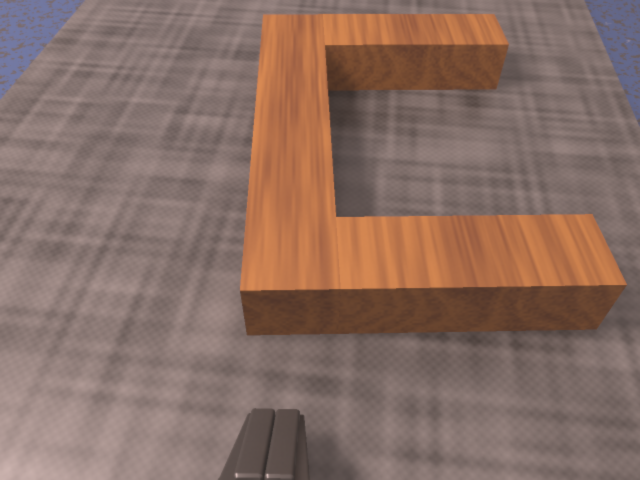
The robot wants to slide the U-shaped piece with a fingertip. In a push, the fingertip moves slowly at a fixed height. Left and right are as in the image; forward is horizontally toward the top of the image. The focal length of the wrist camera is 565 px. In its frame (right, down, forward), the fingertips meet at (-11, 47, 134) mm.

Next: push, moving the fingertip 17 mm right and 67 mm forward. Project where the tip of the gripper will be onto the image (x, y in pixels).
(338, 233)

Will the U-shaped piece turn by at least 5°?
No.
